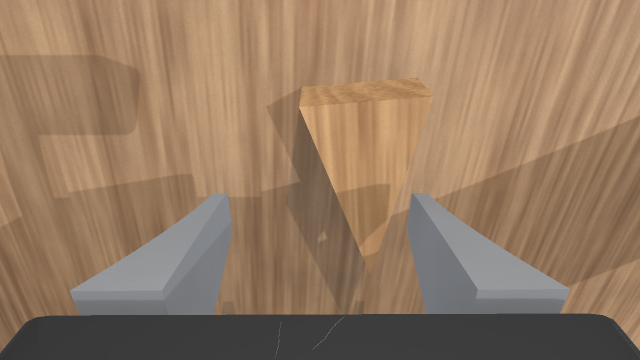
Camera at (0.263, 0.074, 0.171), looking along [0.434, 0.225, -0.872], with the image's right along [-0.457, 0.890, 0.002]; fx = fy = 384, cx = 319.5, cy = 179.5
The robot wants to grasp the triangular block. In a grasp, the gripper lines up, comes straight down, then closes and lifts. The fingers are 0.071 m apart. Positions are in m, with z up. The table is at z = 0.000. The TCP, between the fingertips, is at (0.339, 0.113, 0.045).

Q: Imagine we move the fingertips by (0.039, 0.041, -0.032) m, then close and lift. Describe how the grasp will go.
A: It's held firmly, and lifts cleanly.
